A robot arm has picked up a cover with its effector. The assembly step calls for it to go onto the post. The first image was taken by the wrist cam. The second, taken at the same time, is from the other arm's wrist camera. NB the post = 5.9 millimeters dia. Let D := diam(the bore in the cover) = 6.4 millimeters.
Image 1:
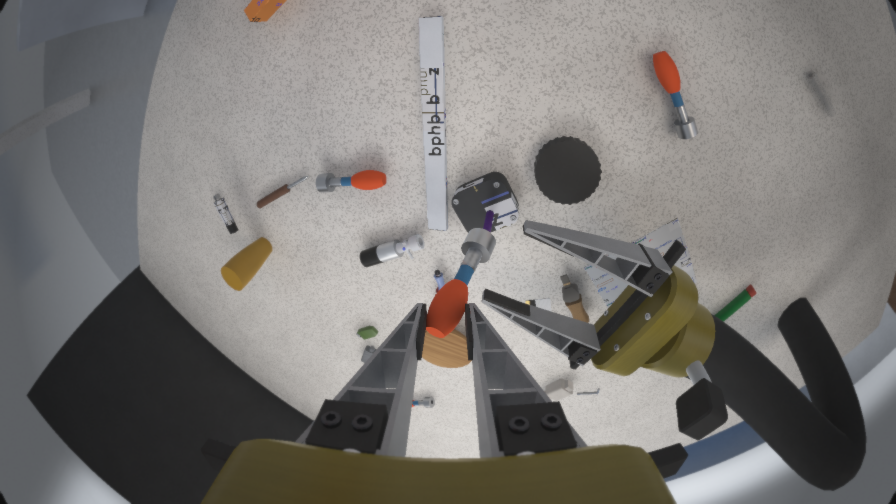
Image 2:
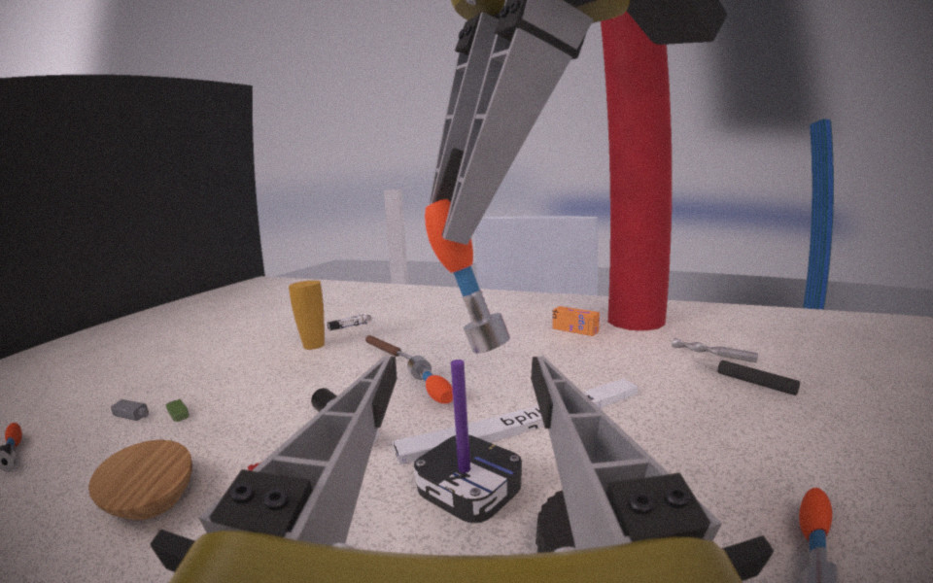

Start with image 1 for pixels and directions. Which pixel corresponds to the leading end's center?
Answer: (482, 238)
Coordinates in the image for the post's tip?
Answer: (481, 256)
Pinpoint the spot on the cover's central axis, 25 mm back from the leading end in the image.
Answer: (466, 270)
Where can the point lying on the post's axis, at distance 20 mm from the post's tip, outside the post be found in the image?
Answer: (477, 275)
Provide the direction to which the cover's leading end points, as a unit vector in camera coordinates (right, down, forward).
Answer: [0.41, -0.71, 0.57]
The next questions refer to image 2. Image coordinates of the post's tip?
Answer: (457, 362)
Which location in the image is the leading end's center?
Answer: (491, 344)
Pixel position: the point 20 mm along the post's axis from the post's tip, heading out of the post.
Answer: (454, 317)
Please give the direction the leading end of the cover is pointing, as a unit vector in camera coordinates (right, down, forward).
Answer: [0.36, 0.93, 0.10]
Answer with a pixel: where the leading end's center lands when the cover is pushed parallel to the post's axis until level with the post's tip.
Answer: (491, 355)
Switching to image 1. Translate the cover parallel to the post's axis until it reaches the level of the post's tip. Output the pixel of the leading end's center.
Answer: (483, 234)
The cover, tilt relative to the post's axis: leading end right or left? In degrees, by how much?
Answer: 11° right
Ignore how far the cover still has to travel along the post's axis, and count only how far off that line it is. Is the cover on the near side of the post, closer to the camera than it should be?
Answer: Yes
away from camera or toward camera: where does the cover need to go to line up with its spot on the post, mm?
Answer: away from camera, 15.9 mm
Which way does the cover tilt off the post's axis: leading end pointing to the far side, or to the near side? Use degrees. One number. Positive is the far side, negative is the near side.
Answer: -16
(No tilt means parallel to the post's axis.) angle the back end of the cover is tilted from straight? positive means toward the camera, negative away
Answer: -16°
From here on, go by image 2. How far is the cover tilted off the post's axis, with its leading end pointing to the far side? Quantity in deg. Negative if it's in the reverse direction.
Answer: -7
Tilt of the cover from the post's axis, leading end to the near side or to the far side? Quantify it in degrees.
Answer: 7° to the near side
